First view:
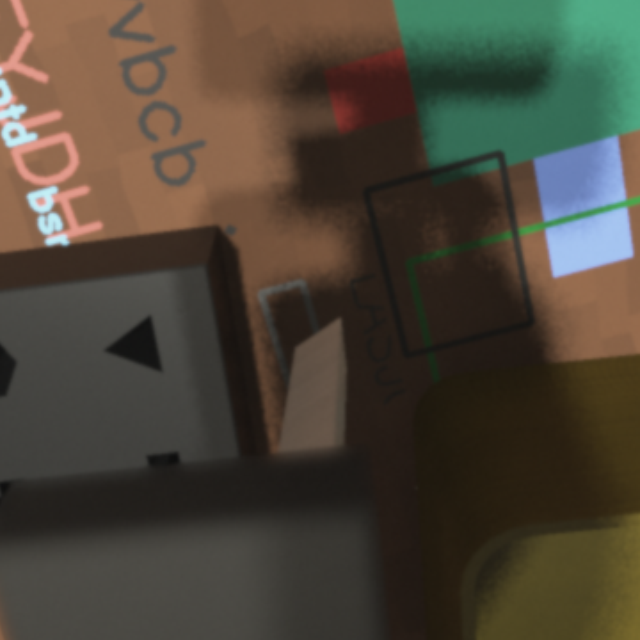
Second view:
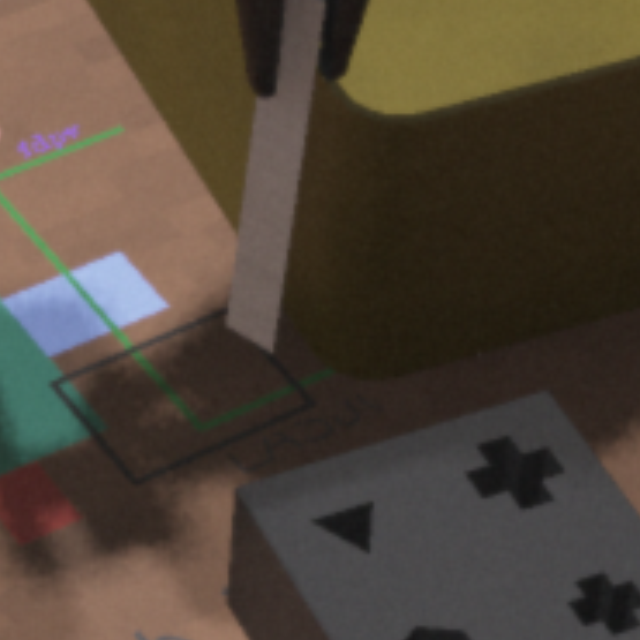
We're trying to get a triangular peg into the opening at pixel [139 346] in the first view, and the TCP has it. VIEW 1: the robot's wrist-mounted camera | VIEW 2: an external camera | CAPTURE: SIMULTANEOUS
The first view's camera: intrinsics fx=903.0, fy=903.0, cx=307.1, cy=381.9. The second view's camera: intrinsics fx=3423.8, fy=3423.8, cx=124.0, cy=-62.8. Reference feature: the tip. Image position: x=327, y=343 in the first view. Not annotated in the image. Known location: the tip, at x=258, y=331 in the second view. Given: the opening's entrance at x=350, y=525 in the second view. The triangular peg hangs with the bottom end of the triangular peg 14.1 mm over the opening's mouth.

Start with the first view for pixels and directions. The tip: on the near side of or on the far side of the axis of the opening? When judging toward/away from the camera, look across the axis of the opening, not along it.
near side

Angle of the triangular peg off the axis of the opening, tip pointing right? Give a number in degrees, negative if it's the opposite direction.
4

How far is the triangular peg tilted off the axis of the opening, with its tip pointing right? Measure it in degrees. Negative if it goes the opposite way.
4

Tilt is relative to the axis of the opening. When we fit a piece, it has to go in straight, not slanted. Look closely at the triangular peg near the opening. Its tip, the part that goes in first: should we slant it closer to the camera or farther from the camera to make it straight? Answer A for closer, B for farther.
B

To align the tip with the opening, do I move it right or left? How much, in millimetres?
36 mm left

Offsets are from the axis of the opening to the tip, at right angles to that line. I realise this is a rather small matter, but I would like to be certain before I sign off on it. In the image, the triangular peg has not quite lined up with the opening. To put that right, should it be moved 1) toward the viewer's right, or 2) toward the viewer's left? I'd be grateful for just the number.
2

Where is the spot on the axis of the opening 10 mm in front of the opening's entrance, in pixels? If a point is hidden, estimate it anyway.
x=131, y=365

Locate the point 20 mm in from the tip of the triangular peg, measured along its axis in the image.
x=323, y=389

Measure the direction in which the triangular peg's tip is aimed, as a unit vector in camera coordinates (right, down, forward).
[0.05, -0.42, 0.90]

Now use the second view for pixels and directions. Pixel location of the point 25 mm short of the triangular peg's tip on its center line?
x=271, y=238

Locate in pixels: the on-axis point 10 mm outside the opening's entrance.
x=354, y=486

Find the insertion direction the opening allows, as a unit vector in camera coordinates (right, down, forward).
[-0.03, 0.79, 0.62]

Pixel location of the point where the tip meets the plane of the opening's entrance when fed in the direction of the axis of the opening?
x=254, y=385

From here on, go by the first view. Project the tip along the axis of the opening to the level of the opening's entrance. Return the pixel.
x=324, y=318

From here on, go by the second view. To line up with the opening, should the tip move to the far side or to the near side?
near side

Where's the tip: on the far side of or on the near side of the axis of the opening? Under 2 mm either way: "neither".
far side
